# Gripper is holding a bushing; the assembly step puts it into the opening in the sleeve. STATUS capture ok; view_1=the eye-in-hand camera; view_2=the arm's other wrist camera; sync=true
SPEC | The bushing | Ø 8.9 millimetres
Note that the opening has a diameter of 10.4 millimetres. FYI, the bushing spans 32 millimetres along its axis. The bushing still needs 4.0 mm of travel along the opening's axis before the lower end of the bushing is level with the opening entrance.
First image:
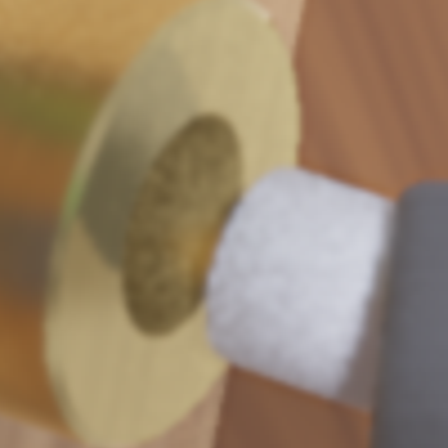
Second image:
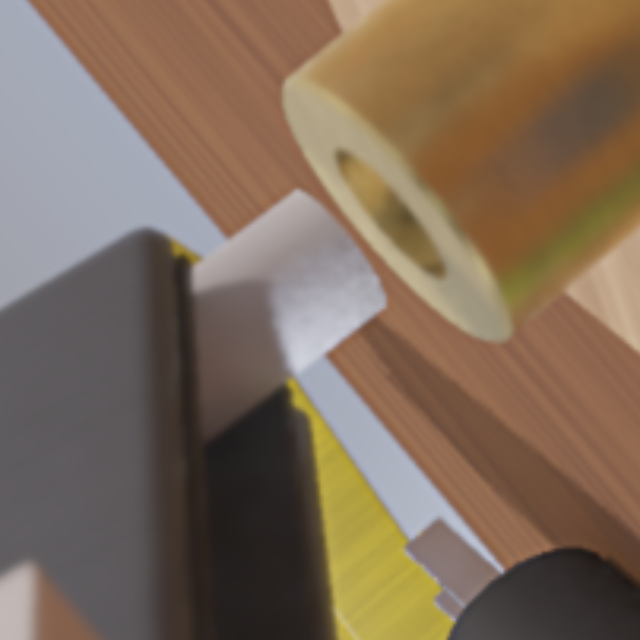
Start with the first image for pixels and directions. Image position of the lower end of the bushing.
(258, 263)
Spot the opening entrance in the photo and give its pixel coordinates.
(184, 225)
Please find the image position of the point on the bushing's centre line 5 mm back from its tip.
(358, 298)
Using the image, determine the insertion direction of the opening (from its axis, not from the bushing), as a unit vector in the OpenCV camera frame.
[-0.90, -0.25, 0.35]
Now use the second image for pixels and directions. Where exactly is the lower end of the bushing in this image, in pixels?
(338, 249)
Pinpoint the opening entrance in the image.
(390, 214)
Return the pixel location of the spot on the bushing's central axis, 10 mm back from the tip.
(209, 347)
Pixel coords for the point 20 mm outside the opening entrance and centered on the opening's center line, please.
(139, 421)
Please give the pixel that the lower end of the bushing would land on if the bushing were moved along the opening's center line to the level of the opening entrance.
(388, 208)
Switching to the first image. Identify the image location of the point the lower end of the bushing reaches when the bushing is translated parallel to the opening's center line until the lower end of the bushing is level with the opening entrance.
(180, 239)
